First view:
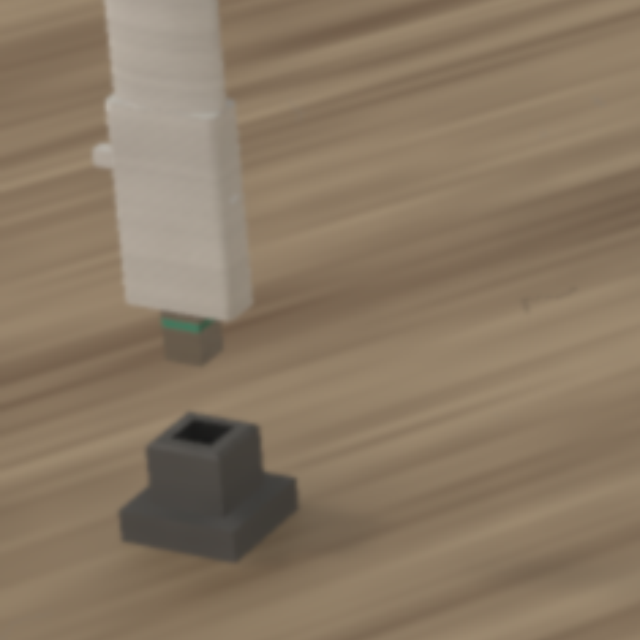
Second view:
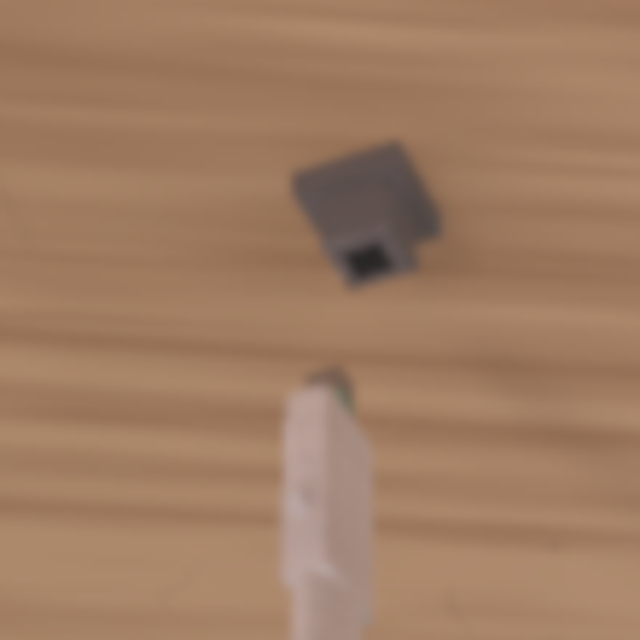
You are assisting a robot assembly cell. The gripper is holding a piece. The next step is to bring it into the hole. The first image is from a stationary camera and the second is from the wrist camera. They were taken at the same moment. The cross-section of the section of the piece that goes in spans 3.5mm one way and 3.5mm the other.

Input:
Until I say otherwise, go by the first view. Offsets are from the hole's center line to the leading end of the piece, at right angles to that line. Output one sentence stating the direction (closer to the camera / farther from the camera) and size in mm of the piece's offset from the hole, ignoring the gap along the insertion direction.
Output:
The piece is 6.1 mm closer to the camera.
